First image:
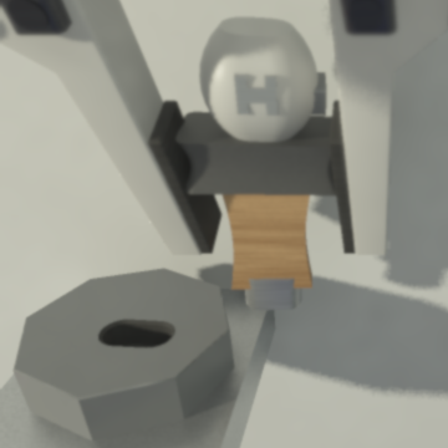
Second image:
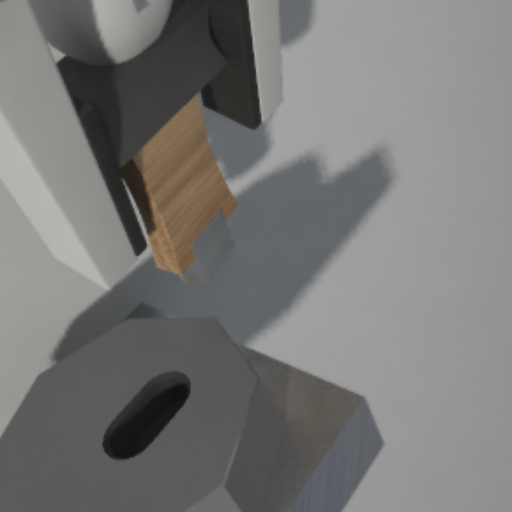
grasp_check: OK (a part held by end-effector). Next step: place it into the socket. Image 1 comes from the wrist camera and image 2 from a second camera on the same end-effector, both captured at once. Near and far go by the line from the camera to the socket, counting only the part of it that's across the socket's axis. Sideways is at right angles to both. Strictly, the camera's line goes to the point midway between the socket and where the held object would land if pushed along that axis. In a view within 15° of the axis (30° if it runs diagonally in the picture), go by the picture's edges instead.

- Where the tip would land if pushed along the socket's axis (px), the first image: [274, 308]
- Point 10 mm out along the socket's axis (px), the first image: [128, 296]
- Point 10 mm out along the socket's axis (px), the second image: [117, 373]
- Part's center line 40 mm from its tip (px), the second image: [132, 70]

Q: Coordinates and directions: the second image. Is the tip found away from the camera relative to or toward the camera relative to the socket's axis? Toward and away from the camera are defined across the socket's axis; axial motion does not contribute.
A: Away

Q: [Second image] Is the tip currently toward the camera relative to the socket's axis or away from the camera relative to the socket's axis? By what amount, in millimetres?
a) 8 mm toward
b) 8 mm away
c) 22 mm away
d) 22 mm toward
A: c
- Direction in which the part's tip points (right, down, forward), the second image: [0.17, 0.74, 0.65]
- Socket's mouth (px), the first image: [137, 333]
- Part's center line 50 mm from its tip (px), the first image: [261, 100]
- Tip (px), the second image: [209, 261]

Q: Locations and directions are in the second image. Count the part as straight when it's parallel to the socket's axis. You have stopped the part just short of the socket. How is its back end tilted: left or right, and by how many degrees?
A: Right, 4°

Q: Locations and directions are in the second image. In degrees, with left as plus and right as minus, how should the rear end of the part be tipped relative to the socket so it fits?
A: +4°

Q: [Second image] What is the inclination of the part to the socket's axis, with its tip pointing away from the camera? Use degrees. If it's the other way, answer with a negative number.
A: +5

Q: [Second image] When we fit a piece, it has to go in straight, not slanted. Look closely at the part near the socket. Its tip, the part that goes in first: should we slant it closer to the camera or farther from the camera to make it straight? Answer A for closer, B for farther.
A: A
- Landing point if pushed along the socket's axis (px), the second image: [213, 269]
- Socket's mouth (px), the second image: [147, 413]

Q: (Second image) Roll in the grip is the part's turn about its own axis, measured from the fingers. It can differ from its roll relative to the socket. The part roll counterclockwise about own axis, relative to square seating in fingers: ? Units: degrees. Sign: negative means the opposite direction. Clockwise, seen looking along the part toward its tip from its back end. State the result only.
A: +7

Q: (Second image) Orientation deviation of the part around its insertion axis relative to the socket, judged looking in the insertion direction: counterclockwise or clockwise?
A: counterclockwise

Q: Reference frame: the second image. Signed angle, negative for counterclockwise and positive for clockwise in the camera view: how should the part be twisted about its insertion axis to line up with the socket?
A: 8°
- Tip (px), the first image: [274, 301]
